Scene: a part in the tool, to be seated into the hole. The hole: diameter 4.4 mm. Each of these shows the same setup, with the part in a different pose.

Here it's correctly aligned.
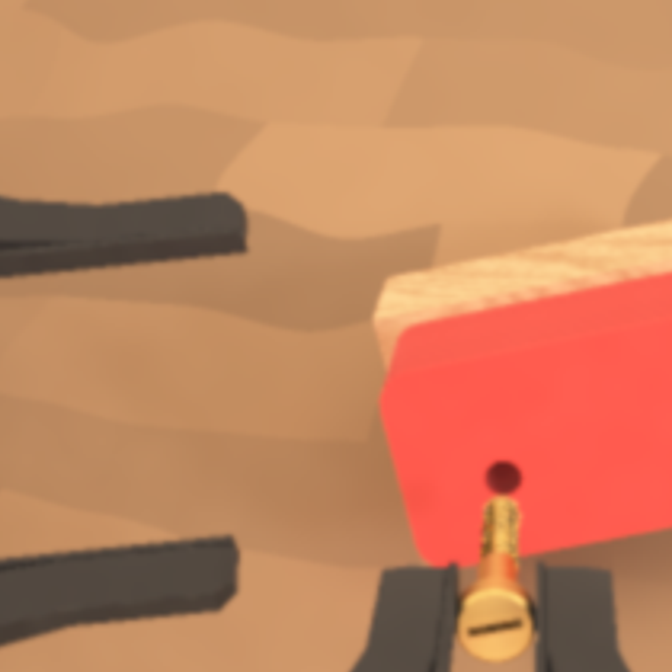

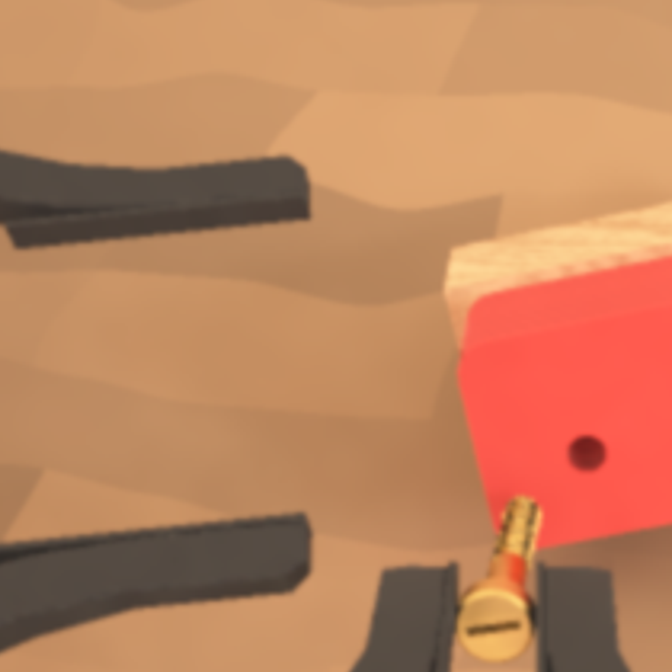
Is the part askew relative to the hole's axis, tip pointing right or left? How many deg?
5 deg right
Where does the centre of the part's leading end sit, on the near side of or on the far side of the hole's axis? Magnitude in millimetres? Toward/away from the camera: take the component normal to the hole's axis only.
5.7 mm to the far side
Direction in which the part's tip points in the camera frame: [0.08, -0.40, 0.91]

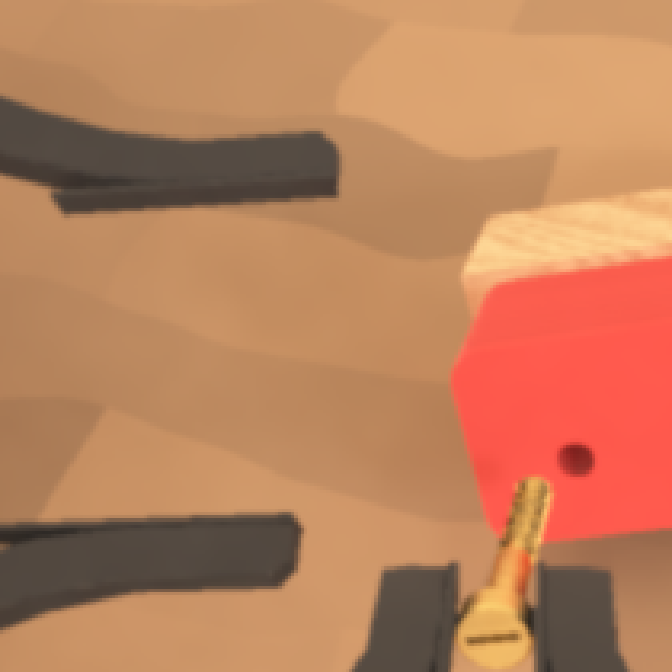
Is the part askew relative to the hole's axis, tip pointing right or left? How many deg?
1 deg left
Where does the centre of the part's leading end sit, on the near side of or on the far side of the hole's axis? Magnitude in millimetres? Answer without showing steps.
1.4 mm to the far side
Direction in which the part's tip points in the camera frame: [0.13, -0.52, 0.85]

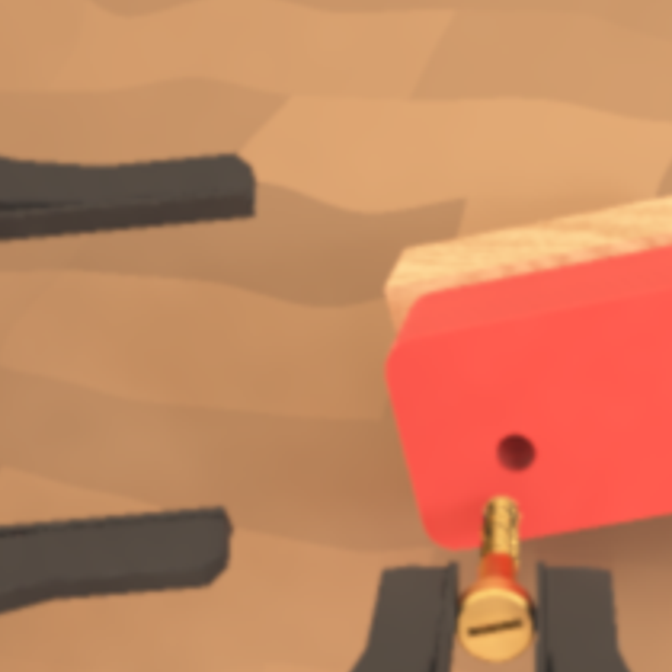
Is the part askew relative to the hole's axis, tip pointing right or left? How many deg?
2 deg left
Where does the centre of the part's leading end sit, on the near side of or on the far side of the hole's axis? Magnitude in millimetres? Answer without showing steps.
6.8 mm to the far side
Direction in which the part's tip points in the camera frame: [-0.01, -0.40, 0.92]

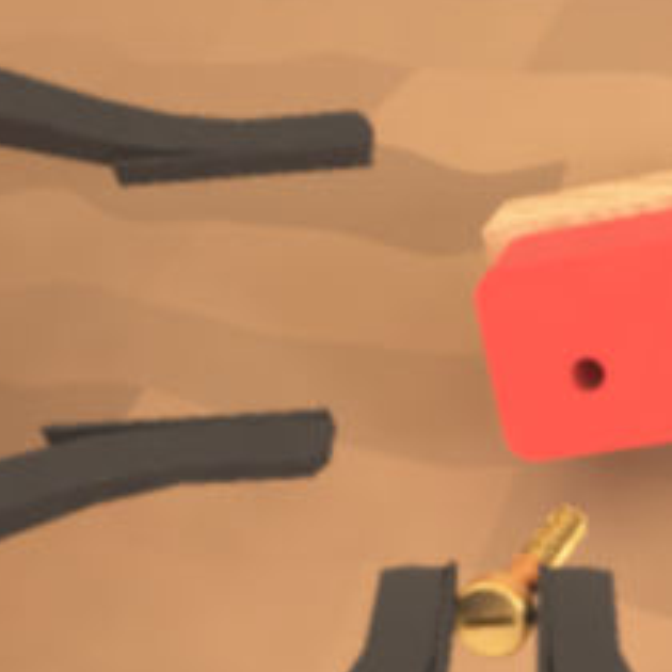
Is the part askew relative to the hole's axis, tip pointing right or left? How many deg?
9 deg right
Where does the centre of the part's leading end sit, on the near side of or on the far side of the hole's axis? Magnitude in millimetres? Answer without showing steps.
8.3 mm to the far side
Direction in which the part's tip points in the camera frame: [0.28, -0.34, 0.90]

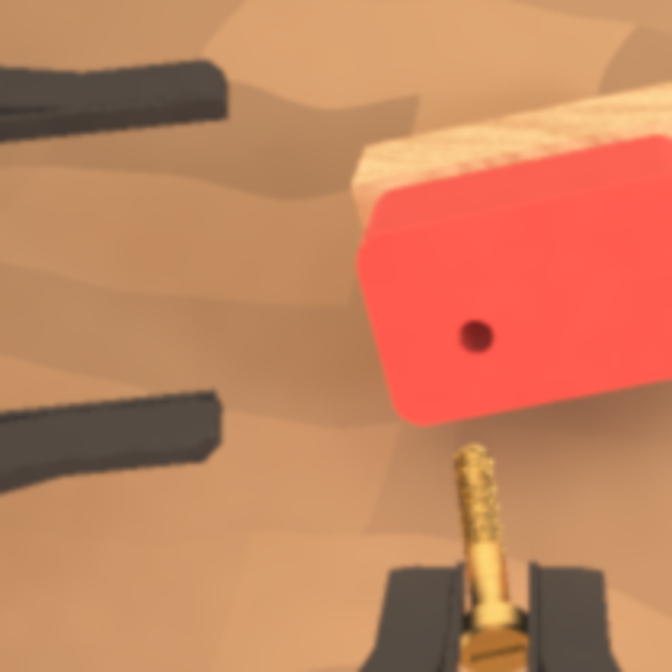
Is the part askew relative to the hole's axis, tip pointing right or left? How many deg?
8 deg left
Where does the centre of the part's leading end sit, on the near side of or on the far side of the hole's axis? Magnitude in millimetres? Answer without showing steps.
4.3 mm to the far side
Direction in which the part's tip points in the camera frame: [-0.12, -0.69, 0.71]

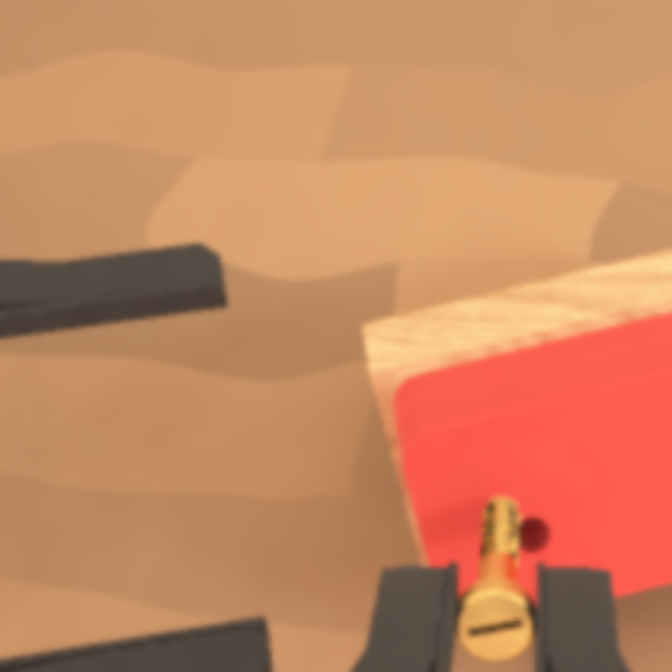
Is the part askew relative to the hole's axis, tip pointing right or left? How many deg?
8 deg right
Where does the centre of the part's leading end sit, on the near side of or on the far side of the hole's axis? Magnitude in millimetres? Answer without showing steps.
3.9 mm to the near side
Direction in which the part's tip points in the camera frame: [-0.01, -0.40, 0.92]

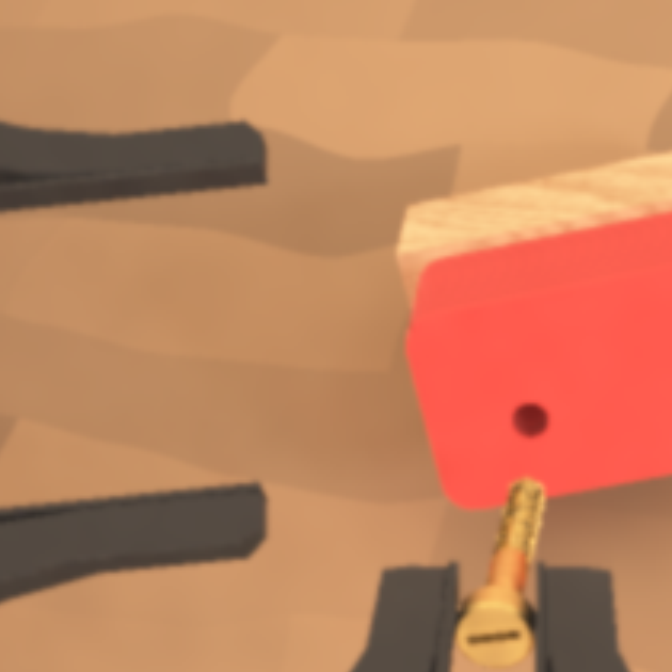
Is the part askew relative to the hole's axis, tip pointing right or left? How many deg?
6 deg right
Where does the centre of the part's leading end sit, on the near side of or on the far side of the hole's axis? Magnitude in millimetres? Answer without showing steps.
3.3 mm to the far side
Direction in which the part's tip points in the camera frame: [0.10, -0.50, 0.86]
